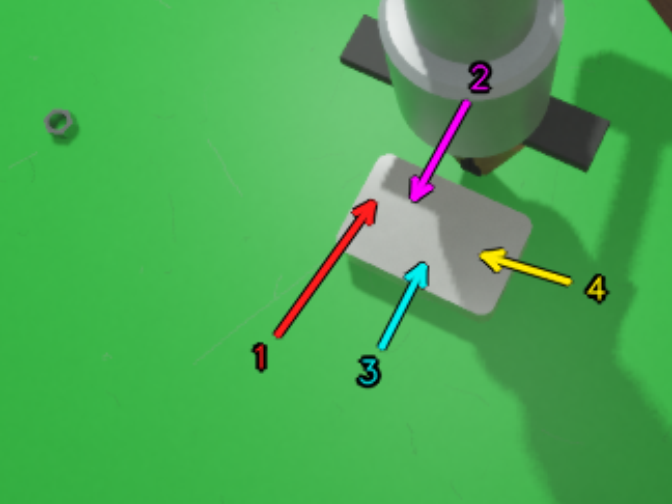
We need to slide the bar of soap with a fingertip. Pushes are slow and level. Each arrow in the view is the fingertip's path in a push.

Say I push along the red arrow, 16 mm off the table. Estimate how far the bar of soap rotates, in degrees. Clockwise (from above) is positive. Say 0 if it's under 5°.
30

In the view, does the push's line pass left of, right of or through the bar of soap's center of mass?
Left of it

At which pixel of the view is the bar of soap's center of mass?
[435, 239]

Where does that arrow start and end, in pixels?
From [278, 334] to [372, 203]
